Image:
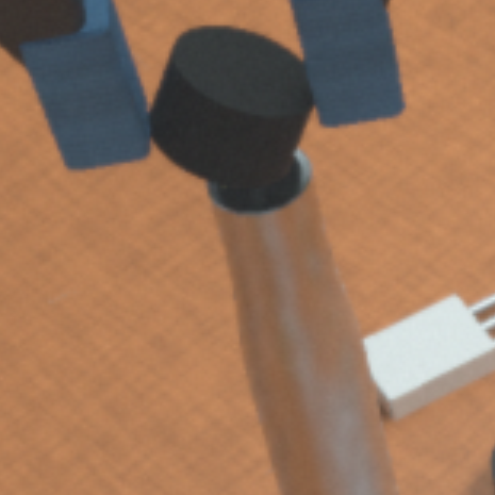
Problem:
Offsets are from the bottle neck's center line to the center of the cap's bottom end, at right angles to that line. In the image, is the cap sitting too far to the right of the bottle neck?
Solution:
No
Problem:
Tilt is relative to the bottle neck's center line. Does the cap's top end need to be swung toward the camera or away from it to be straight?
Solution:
The top end needs to be swung toward the camera.
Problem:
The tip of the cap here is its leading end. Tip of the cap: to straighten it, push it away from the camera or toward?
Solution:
Away
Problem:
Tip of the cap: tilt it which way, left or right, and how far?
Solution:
29° to the right
